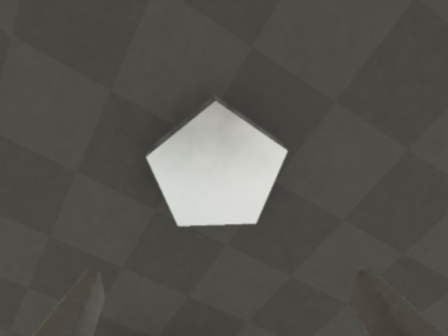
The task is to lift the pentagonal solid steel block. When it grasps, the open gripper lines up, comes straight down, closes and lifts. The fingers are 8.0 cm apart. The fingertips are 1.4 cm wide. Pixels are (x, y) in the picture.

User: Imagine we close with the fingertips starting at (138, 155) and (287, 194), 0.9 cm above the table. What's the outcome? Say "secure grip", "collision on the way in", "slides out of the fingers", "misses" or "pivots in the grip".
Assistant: secure grip
